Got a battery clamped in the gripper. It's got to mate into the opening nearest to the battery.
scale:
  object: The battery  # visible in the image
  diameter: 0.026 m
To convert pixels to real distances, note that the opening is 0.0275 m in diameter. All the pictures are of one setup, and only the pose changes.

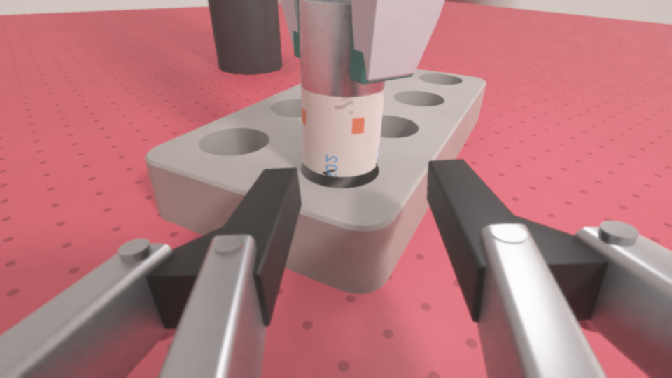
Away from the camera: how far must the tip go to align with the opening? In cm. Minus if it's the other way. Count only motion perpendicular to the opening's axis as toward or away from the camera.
0.0

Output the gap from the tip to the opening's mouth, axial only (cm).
0.3

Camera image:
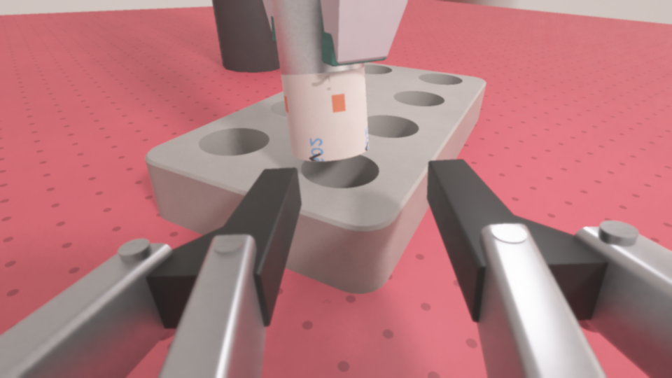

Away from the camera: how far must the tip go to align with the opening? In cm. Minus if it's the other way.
0.2

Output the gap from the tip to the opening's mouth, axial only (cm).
0.8
